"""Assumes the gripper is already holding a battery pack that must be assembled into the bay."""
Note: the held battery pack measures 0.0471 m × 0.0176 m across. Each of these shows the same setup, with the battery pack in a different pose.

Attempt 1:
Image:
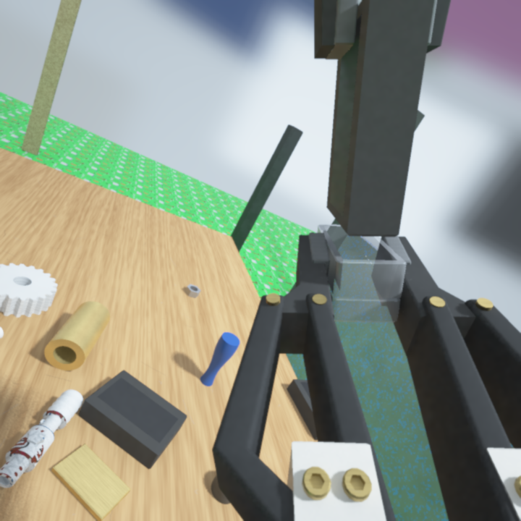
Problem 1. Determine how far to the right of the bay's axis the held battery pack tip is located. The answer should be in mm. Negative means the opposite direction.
0.0

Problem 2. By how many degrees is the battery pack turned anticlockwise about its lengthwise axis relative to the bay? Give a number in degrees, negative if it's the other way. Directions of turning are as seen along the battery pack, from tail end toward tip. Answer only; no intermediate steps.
0

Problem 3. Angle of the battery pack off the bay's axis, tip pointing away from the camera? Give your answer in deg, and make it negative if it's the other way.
0

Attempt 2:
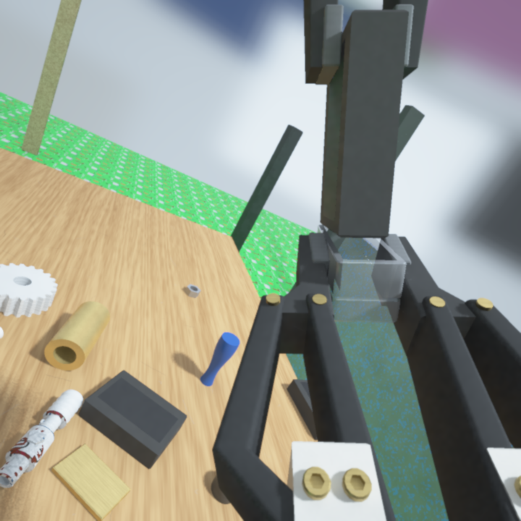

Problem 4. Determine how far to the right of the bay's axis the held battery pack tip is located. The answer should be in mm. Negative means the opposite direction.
-2.8

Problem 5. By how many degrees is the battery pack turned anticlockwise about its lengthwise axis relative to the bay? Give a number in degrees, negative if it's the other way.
0

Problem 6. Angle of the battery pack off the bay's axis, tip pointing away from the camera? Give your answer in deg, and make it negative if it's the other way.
-8

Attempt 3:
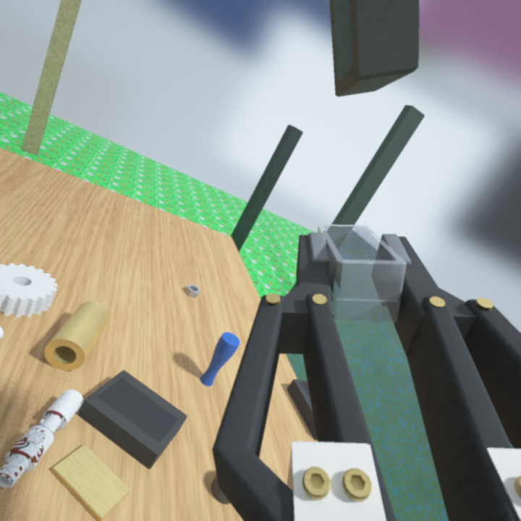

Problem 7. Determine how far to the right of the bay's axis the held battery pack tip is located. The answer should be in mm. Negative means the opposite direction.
-0.6

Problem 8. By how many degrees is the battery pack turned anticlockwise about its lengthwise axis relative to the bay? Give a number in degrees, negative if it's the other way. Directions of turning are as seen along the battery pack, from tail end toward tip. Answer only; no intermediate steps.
-1

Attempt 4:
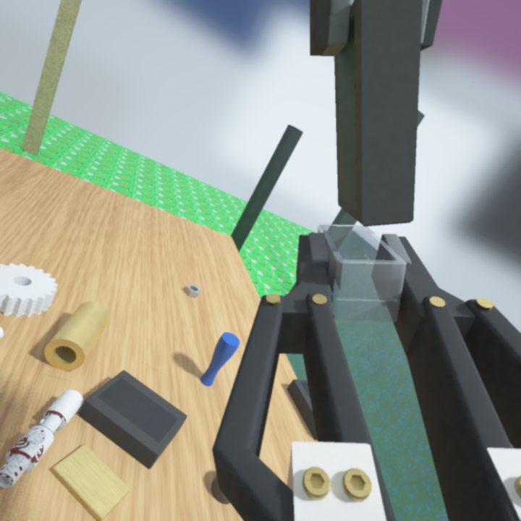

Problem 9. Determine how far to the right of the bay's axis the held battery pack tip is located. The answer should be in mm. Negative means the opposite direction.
4.8

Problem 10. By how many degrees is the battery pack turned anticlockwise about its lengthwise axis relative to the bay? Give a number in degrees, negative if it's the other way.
0

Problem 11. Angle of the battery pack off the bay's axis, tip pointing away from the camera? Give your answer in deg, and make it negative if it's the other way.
-1

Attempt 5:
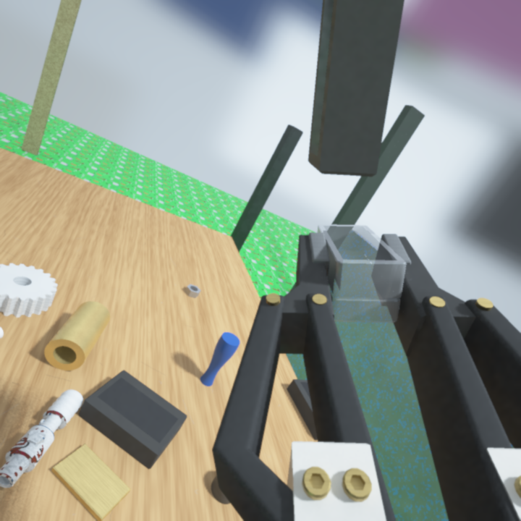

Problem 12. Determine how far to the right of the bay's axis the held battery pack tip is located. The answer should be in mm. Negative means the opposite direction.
-9.7

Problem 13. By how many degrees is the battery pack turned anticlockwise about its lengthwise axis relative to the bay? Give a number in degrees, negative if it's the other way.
-1

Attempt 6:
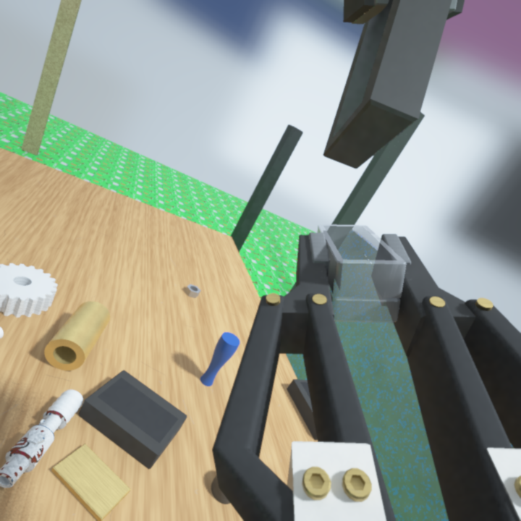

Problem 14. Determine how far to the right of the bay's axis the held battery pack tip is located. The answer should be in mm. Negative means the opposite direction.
-1.1

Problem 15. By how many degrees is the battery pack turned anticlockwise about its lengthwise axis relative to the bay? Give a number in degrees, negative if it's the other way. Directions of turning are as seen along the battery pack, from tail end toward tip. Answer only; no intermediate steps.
6

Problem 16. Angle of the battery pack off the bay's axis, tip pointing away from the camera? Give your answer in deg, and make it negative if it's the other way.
-31

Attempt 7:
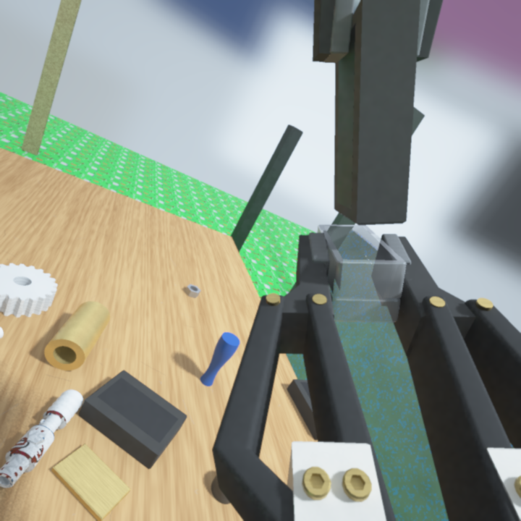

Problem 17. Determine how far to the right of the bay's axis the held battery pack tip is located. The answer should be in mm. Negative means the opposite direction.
2.9

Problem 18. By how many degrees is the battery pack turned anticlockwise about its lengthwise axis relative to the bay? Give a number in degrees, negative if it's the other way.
0

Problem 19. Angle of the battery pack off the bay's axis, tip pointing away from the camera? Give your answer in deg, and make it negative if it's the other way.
-4

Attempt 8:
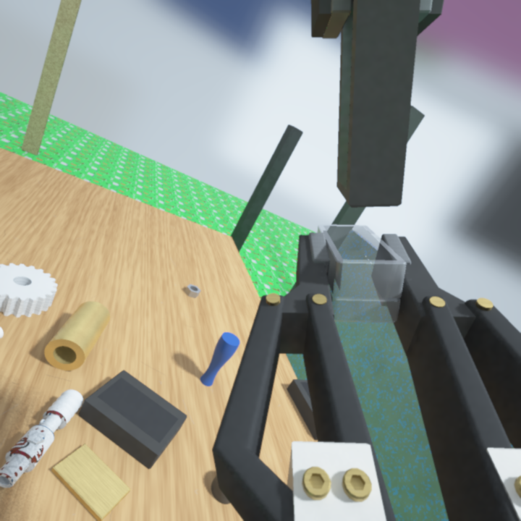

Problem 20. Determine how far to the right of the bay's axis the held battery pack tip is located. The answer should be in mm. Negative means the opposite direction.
1.7

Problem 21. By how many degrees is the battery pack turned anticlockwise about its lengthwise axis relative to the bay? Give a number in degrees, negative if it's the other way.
-5
